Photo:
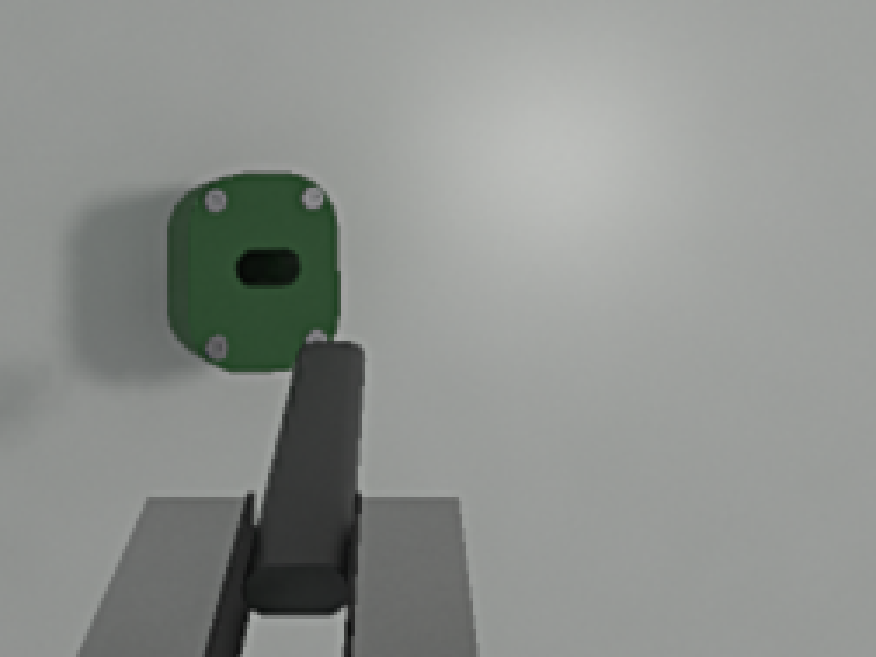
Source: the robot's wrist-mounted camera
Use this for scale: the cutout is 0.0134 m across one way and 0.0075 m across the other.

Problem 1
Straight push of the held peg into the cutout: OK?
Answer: Not yet. Tilt the held peg's rear end 15° right and 13° up in the image, pivoting on its tip. Move the held peg 3 mm left and 14 mm up in the image. Then guide it straight in.
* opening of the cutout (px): [268, 267]
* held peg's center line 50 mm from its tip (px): [313, 474]
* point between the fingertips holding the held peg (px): [304, 544]
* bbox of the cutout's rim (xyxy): [235, 248, 300, 287]
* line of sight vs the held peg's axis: 17°
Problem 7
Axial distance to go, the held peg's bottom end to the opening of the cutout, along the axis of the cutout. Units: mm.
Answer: Hard to tell from nearly end-on: about 26 to 55 mm. A look from the side would settle it.
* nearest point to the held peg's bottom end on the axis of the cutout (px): [314, 271]
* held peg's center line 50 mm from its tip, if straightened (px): [414, 387]
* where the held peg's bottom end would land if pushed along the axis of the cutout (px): [281, 340]
